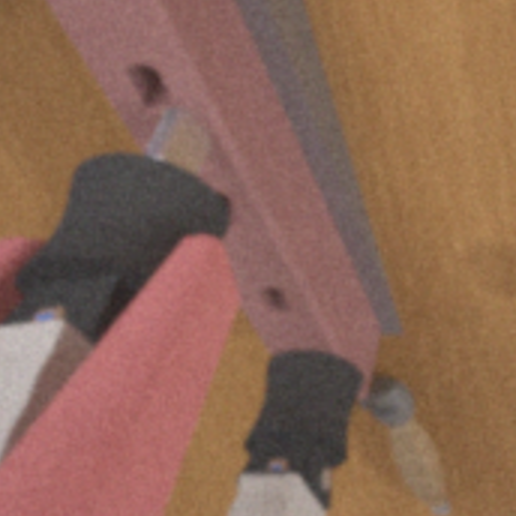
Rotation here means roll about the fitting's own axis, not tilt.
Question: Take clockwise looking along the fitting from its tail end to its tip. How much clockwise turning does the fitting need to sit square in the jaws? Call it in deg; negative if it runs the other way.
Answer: 10
